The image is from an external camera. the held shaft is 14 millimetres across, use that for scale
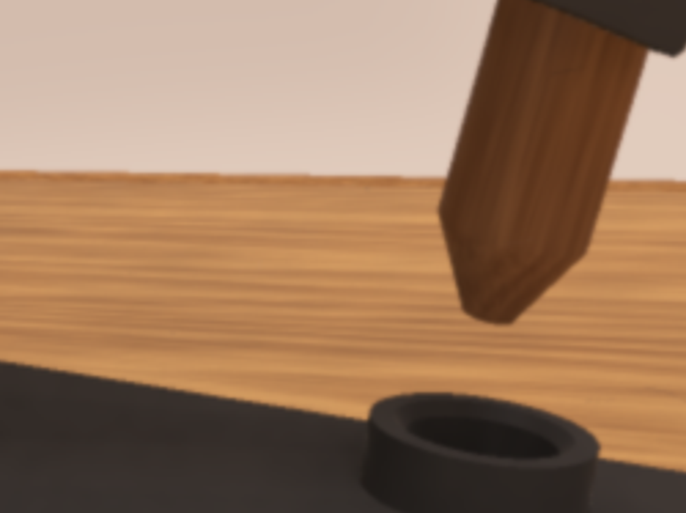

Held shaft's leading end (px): (486, 315)
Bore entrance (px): (484, 428)
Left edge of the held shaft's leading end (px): (461, 308)
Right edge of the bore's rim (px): (561, 440)
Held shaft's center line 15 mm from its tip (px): (532, 160)
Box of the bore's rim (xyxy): [406, 403, 561, 454]
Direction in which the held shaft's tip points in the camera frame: [-0.23, 0.93, 0.30]
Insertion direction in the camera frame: [-0.11, 0.96, 0.25]
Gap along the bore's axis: 12 mm
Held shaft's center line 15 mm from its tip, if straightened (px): (512, 155)
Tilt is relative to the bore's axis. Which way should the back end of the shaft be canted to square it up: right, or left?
It should be canted left.
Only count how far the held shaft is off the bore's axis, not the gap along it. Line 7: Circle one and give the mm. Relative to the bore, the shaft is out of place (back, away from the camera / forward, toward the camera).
Forward, toward the camera, 4 mm
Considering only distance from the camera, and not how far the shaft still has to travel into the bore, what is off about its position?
It is too close to the camera
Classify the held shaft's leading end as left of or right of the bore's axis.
Left
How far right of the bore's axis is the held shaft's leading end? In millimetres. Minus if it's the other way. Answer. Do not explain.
-1
